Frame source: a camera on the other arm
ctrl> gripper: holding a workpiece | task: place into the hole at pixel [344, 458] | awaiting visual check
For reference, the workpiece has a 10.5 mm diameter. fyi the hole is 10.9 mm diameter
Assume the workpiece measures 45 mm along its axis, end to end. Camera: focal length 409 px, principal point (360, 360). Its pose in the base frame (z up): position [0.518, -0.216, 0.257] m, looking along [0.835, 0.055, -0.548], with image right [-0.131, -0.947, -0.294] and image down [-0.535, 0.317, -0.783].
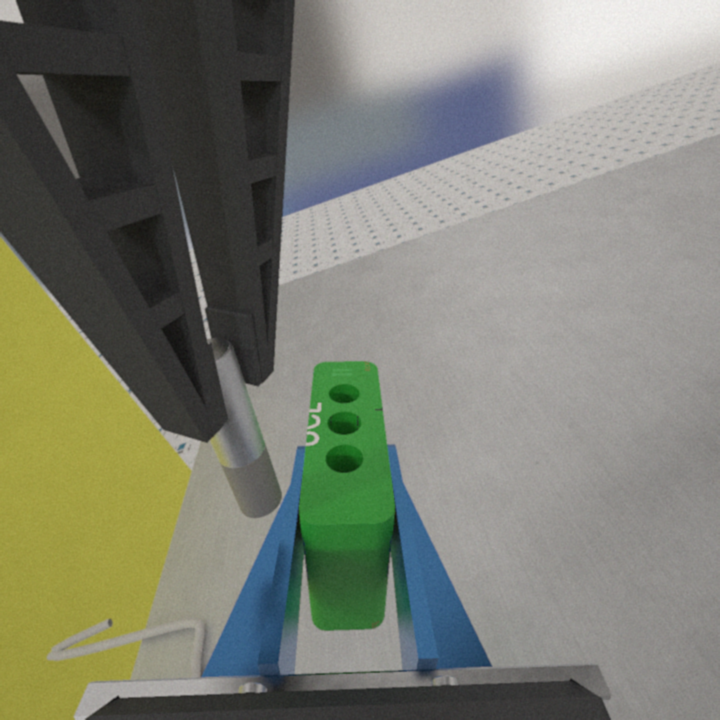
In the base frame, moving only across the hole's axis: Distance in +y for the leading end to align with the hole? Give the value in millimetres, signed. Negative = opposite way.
-21.0
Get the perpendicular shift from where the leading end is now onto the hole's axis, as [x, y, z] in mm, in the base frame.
[14.4, -21.0, -6.5]
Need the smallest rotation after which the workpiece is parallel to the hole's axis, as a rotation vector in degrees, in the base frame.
[7, -1, 0]
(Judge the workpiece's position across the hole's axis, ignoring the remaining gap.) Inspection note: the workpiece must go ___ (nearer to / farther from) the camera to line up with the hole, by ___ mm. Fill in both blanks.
Farther from, 13.3 mm
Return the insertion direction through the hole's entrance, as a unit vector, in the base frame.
[0.02, 0.30, -0.95]
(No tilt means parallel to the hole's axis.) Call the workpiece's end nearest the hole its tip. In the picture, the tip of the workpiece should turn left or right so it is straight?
left
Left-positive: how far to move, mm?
-22.7 mm
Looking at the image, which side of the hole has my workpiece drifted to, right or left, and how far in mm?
Left, 22.7 mm
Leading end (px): (261, 500)
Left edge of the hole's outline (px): (325, 460)
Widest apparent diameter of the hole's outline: 38 px
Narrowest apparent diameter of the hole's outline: 28 px
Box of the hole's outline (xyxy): [325, 444, 363, 473]
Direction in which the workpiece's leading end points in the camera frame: [0.11, 0.83, 0.55]
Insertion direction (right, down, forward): [-0.01, 0.83, 0.55]
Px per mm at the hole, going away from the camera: 2.6
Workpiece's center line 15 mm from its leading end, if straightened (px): (253, 458)
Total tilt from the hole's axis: 7°
